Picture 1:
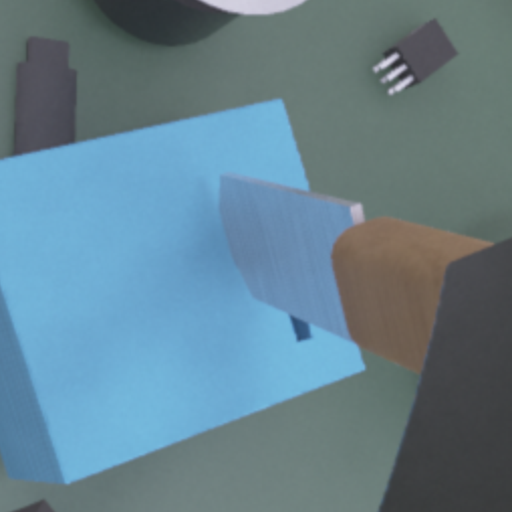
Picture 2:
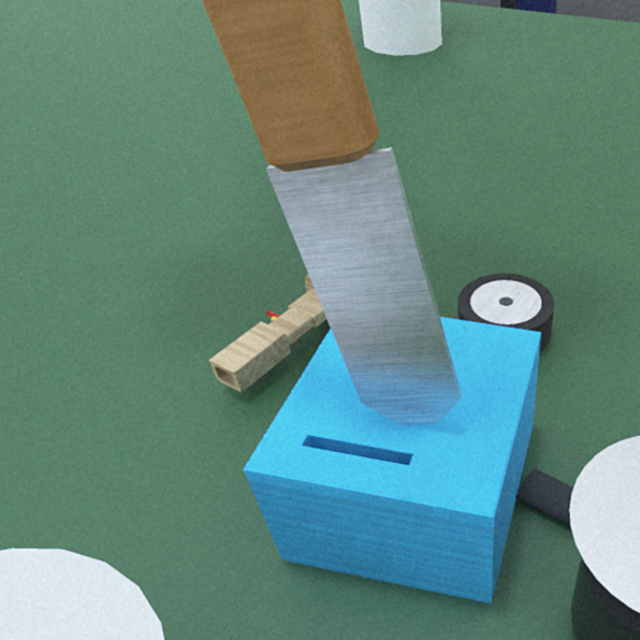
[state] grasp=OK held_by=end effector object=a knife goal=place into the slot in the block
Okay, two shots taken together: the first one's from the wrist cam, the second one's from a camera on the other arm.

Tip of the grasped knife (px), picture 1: (226, 230)
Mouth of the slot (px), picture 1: (286, 277)
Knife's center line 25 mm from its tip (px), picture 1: (273, 247)
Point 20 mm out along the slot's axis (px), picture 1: (328, 267)
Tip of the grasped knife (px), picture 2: (419, 423)
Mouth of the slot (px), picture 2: (357, 449)
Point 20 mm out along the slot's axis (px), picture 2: (345, 392)
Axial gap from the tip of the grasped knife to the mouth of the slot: 1.7 mm
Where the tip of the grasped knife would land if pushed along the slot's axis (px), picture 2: (419, 427)
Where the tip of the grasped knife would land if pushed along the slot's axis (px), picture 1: (223, 231)

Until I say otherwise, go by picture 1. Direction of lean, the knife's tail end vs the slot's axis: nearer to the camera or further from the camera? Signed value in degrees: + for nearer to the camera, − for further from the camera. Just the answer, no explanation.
6

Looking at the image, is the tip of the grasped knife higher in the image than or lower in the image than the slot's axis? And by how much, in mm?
Higher, 12.7 mm

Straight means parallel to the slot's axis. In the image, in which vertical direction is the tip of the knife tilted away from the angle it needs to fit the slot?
Up

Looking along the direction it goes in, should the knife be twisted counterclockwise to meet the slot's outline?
No.

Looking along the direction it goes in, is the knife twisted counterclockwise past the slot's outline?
Yes.

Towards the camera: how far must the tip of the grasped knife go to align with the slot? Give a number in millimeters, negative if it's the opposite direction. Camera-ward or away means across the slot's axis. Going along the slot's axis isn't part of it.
-10.4

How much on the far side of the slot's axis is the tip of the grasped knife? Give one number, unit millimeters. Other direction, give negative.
-10.4

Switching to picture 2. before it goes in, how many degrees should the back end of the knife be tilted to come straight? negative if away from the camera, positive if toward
+11°

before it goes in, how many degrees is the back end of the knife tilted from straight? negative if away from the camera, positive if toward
-11°

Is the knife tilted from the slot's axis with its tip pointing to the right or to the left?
Right
